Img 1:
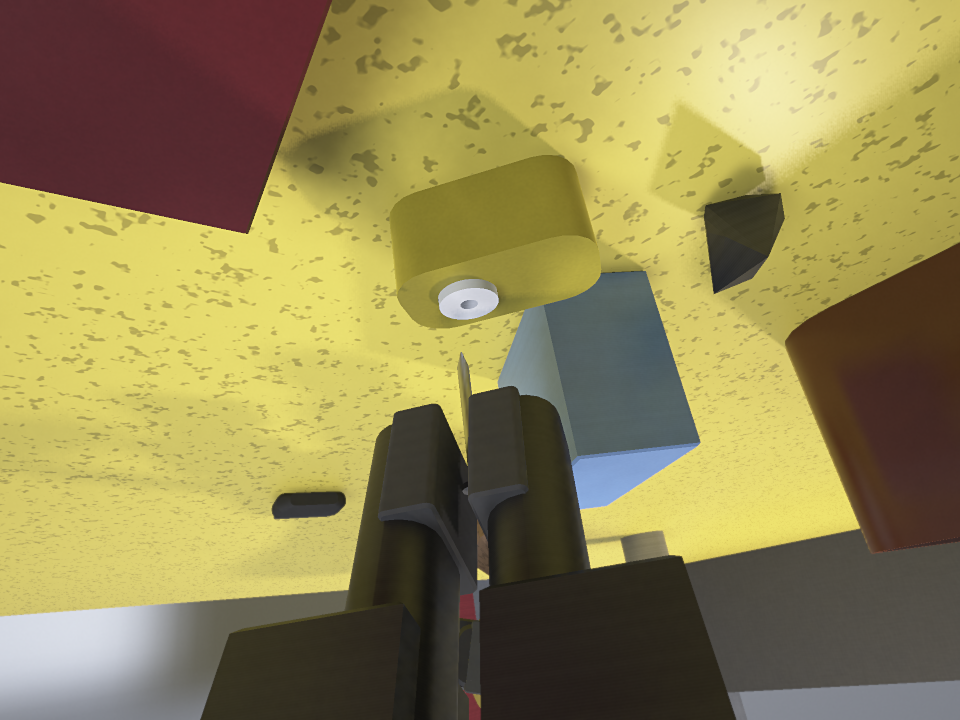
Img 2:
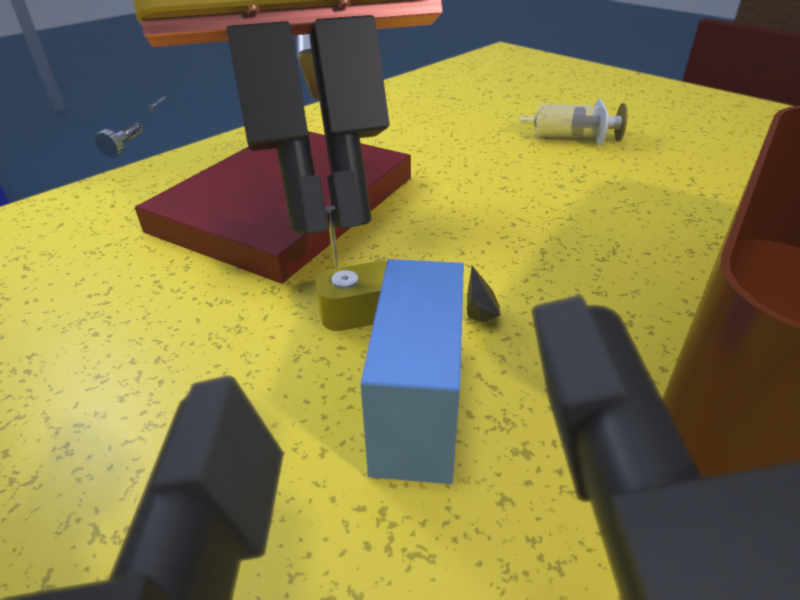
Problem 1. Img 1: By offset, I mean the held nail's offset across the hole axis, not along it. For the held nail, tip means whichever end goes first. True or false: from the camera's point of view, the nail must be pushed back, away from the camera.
False

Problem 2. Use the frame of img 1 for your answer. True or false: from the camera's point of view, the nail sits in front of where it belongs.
False

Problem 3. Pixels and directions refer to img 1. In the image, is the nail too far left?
Yes

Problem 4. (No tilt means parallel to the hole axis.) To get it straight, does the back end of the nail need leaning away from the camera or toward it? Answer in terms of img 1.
Away from the camera

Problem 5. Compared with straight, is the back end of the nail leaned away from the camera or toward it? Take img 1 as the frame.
Toward the camera
